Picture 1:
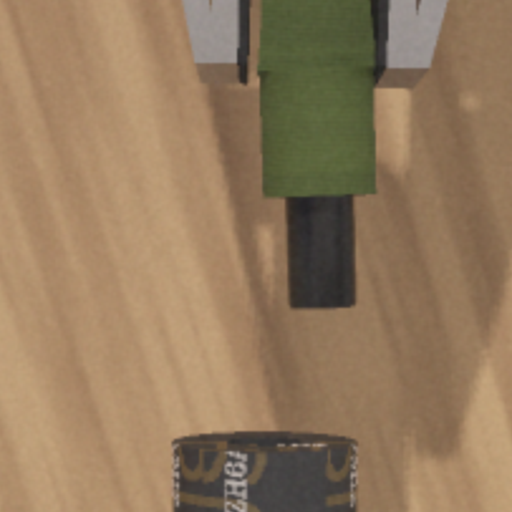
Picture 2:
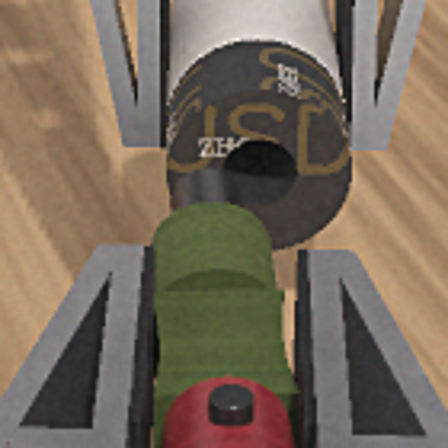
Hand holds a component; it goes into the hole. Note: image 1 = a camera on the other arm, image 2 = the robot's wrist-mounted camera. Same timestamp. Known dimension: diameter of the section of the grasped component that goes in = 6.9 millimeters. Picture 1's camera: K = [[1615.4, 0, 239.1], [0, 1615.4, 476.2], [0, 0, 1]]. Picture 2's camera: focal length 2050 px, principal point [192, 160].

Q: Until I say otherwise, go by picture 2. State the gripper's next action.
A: Swing the component's tail end 2° left, pivoting on its tip. Move the component 6 mm right and 5 mm to the far side. Then push it straight in.
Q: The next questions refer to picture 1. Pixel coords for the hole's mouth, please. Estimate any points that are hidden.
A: [264, 441]
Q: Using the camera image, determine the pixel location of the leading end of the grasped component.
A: [322, 307]
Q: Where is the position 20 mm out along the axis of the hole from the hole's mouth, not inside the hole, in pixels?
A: [265, 249]
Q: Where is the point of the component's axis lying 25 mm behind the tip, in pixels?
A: [315, 51]
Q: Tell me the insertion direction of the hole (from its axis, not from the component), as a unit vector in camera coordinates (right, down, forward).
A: [0.00, 0.99, 0.14]
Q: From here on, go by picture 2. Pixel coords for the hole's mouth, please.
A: [259, 172]
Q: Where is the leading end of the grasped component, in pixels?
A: [205, 198]
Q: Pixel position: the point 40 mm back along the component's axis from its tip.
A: [226, 436]
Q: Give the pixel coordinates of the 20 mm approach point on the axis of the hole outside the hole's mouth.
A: [265, 274]
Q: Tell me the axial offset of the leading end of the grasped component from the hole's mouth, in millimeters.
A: 14 mm
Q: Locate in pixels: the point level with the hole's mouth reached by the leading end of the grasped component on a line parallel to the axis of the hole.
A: [204, 129]
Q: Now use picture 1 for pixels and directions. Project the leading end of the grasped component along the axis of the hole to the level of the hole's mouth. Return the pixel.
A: [321, 447]
